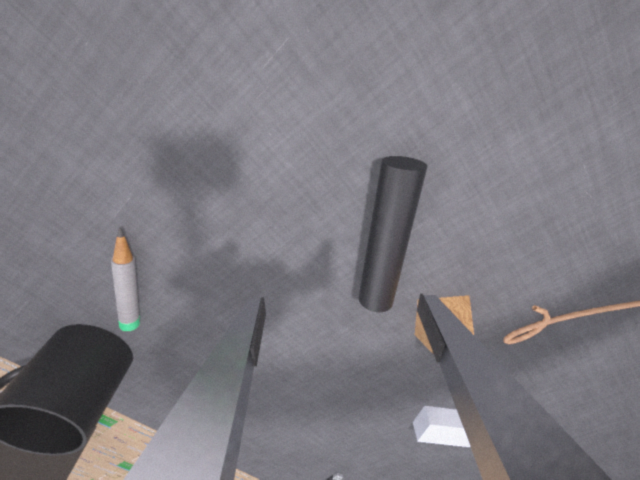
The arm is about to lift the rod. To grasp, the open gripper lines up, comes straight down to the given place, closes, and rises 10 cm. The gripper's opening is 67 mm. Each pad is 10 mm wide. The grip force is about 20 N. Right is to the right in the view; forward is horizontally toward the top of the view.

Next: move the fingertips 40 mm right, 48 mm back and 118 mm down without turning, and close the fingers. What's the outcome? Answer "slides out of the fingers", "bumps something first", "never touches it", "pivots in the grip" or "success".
success

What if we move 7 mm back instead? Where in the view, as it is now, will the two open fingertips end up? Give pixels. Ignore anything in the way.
[266, 316] and [415, 313]

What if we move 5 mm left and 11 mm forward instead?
[251, 286] and [410, 282]

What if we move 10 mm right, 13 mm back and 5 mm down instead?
[291, 318] and [432, 315]

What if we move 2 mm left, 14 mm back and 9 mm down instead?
[266, 313] and [404, 310]

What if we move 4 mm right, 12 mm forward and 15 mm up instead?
[266, 308] and [444, 304]

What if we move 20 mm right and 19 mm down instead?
[311, 277] and [447, 274]

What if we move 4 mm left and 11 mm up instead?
[252, 323] and [416, 320]

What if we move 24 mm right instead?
[320, 304] and [472, 301]
